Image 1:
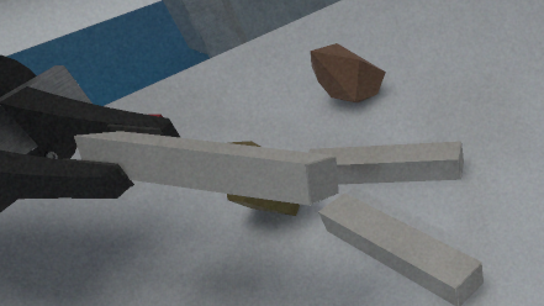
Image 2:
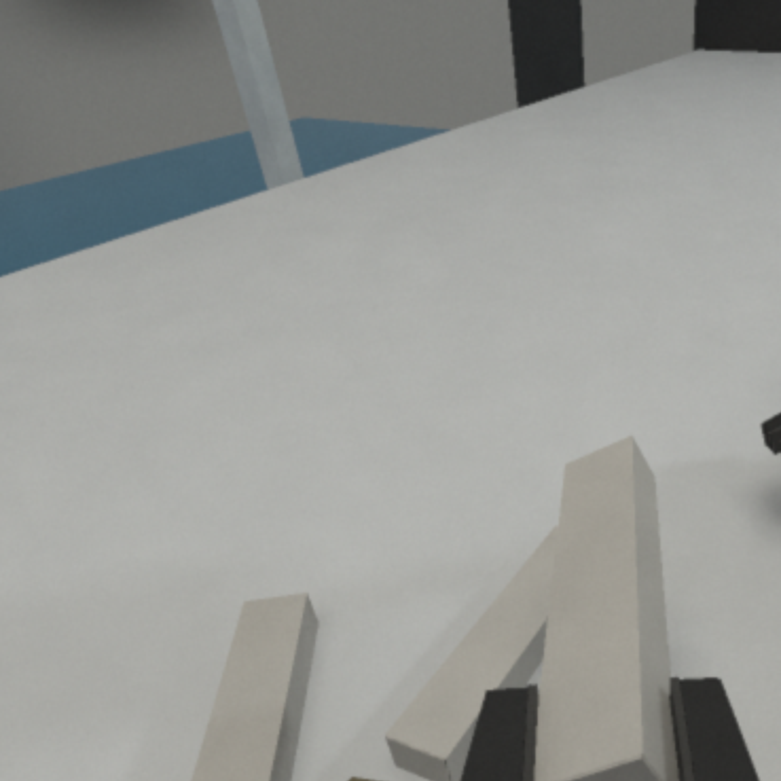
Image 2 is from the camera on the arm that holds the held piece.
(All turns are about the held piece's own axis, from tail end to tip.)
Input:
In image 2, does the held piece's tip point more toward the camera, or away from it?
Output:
away
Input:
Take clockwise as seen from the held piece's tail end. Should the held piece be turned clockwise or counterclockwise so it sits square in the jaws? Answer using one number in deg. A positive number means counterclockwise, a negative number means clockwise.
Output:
-25
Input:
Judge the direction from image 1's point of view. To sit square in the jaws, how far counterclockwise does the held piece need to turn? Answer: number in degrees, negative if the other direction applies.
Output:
25
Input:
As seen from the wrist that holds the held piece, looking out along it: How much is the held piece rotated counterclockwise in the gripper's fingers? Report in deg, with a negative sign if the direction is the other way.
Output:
25
